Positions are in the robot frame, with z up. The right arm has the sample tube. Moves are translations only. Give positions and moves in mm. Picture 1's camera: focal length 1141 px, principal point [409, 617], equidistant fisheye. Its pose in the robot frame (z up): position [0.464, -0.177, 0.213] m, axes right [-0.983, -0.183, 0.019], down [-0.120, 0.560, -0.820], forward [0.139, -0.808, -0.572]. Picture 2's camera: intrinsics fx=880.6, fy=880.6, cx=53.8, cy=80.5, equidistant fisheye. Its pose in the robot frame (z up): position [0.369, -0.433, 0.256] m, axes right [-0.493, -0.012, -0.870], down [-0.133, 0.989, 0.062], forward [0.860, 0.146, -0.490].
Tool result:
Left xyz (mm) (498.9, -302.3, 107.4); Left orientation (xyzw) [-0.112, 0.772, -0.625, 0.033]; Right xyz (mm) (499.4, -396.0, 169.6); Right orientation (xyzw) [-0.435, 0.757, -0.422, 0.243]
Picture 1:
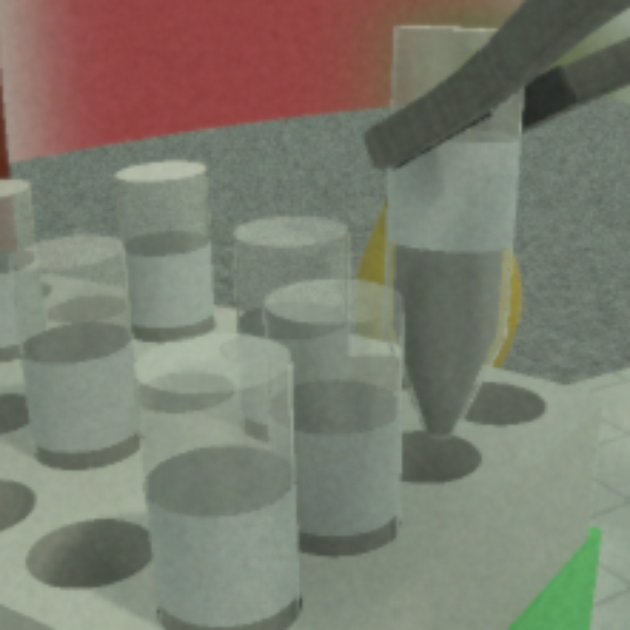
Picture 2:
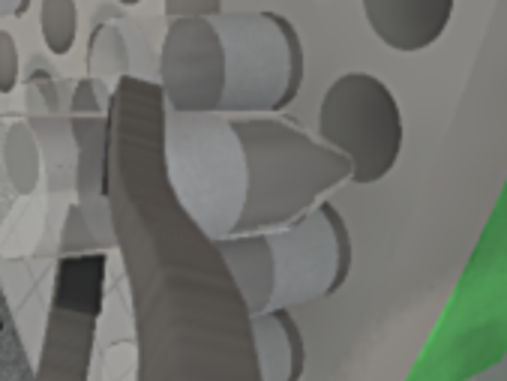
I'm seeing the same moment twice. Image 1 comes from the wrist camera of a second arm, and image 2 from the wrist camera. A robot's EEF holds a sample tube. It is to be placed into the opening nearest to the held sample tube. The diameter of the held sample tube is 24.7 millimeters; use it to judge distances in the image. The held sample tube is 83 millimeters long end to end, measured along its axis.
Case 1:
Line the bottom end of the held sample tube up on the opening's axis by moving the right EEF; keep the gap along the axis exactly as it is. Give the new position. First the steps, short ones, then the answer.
Now at (499.4, -396.0, 169.6)
Move by (4.4, -7.0, 0.0)
x: 499.4 + 4.4 = 503.8
y: -396.0 - 7.0 = -403.0
z: 169.6 + 0.0 = 169.6
So: (503.8, -403.0, 169.6)
